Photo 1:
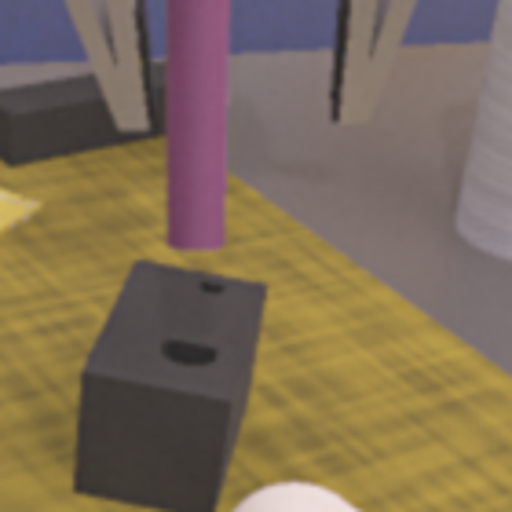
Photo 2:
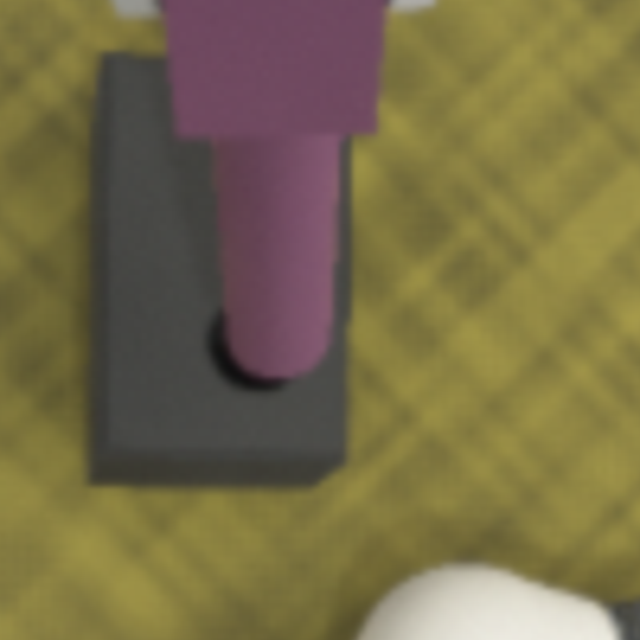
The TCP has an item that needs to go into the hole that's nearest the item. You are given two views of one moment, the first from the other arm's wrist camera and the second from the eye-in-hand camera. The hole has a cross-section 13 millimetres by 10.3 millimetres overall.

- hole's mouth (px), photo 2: (257, 342)
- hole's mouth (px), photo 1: (189, 348)
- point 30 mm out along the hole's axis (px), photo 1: (205, 226)
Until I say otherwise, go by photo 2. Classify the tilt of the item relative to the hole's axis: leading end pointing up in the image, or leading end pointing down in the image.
down
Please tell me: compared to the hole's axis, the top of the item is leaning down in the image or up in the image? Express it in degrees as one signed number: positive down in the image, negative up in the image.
-13
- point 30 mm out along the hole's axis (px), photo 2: (290, 292)
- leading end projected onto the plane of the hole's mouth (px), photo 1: (181, 356)
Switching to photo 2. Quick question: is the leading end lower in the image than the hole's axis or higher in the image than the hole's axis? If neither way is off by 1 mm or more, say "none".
lower
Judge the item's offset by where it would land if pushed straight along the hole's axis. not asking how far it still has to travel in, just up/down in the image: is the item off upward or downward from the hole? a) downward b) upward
a
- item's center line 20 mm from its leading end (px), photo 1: (196, 145)
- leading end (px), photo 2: (278, 330)
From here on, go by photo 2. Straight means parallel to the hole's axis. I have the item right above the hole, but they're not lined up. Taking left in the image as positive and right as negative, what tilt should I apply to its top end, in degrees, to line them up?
-8°
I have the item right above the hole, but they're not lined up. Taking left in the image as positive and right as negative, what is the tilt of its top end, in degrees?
8°
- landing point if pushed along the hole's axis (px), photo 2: (249, 371)
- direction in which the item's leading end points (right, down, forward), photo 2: [0.05, 0.26, 0.96]
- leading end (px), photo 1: (195, 244)
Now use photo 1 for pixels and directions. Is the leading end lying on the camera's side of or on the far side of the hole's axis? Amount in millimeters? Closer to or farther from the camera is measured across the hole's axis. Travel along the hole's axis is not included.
3.9 mm to the camera's side
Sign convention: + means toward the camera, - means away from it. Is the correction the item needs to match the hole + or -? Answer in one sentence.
The correction is -.
